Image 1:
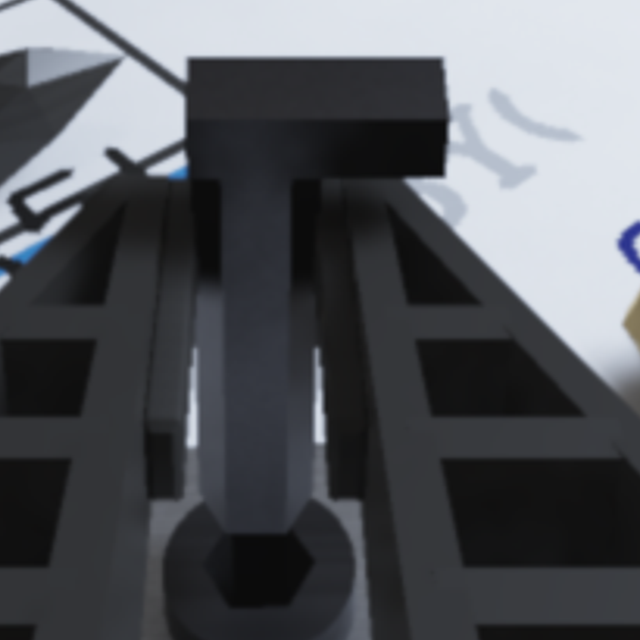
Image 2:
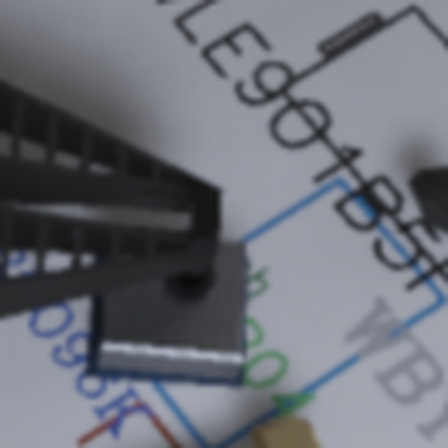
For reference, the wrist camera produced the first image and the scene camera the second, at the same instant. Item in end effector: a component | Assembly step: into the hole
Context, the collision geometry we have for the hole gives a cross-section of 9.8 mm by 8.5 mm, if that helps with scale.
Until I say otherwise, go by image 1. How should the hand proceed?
It's lined up and straight, so slide it straight in.
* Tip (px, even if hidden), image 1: (256, 496)
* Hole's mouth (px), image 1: (258, 563)
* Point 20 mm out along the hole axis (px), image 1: (251, 385)
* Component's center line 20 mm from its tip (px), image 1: (256, 306)
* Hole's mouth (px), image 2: (188, 275)
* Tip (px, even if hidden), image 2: (191, 263)
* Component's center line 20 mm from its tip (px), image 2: (199, 232)
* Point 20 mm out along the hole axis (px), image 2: (196, 244)
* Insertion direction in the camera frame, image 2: [-0.06, 0.43, 0.90]
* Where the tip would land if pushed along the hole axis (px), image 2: (188, 275)
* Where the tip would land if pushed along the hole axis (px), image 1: (258, 563)
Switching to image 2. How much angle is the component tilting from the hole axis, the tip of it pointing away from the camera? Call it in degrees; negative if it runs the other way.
2
